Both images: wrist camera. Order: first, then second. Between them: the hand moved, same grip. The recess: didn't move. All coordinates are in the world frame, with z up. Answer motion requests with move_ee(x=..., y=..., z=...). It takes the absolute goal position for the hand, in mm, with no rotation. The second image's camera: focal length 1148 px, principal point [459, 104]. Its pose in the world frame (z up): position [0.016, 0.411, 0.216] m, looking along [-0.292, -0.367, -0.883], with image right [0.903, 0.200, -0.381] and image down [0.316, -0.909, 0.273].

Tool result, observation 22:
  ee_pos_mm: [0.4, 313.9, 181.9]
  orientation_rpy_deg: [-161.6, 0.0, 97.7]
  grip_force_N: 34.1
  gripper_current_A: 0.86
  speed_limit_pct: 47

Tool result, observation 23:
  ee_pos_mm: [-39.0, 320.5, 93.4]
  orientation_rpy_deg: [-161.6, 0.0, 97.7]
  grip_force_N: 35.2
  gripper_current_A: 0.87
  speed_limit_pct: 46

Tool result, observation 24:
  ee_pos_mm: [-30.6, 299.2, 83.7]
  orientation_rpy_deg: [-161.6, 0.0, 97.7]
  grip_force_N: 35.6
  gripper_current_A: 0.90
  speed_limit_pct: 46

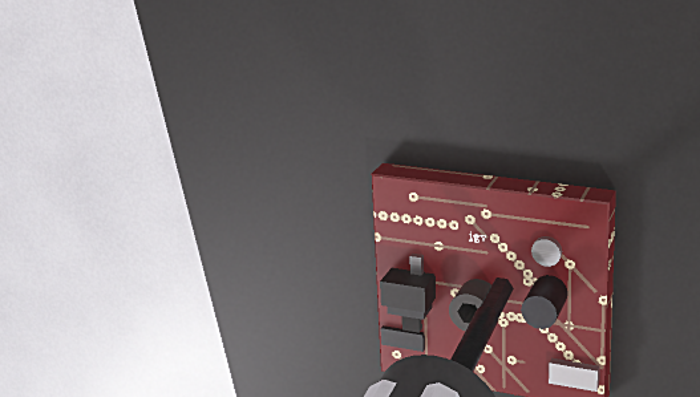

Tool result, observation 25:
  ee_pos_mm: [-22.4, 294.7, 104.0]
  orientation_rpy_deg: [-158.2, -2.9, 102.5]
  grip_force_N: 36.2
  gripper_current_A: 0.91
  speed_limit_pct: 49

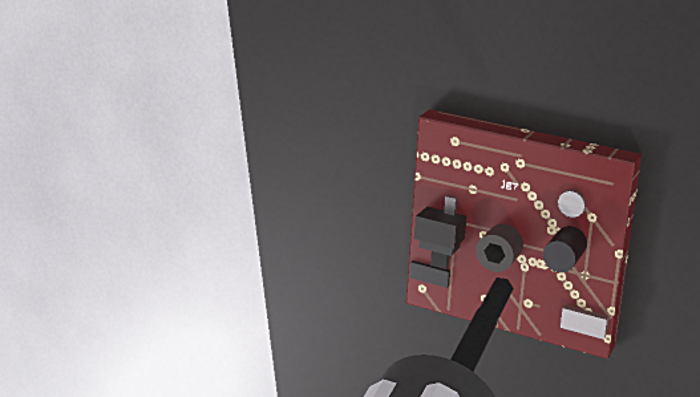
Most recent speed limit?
49%
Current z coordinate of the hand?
104.0 mm
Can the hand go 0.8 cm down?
move_ee(x=-22.4, y=294.7, z=96.0)
